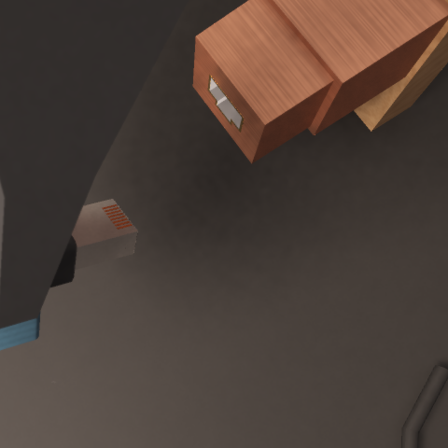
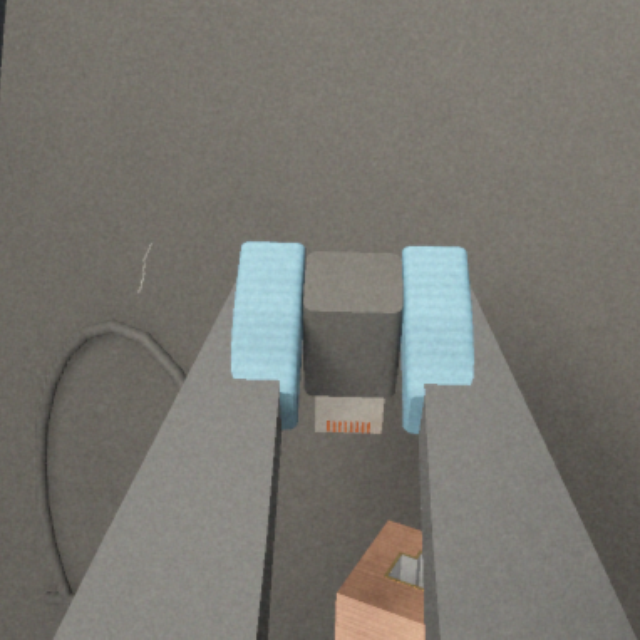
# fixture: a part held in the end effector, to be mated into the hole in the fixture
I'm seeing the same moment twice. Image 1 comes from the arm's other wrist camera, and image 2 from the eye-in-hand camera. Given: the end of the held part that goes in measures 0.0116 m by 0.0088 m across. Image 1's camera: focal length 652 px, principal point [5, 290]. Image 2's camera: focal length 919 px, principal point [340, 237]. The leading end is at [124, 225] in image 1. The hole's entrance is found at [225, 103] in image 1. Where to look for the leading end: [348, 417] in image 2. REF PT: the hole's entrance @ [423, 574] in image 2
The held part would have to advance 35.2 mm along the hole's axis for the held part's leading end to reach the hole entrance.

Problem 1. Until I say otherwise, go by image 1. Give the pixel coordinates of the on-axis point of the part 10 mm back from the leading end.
[83, 236]

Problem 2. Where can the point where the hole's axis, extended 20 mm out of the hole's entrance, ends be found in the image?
[150, 152]

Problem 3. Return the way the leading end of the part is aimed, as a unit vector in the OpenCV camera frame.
[0.94, -0.26, 0.24]

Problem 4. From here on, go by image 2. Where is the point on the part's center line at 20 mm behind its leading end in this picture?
[351, 350]

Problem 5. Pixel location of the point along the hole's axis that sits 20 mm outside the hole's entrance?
[430, 486]

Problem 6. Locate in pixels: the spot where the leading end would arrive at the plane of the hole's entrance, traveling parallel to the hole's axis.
[341, 579]

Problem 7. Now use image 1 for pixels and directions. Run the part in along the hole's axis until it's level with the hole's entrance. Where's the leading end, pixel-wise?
[264, 134]

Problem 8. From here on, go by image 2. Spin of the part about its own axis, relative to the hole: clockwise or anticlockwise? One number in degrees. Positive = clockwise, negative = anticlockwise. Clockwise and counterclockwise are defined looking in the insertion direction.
-25

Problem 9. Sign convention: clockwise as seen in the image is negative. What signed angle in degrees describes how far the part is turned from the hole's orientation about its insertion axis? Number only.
25

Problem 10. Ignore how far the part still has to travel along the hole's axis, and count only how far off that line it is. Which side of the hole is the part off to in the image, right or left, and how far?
Left, 15.5 mm

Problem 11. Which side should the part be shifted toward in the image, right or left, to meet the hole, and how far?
Right, 15.5 mm

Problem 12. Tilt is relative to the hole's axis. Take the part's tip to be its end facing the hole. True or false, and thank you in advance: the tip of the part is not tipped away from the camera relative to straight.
False

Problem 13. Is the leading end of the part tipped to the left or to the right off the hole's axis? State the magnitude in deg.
1° left

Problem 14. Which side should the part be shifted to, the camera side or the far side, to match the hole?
The far side, 3.1 mm.

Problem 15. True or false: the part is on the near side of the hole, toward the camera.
True
